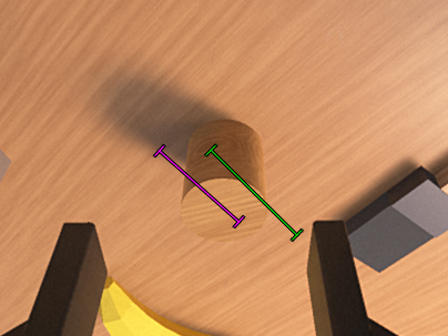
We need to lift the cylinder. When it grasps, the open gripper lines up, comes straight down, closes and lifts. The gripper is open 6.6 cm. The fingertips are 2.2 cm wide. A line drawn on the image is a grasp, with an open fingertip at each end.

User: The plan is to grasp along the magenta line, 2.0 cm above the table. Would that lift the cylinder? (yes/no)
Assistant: yes
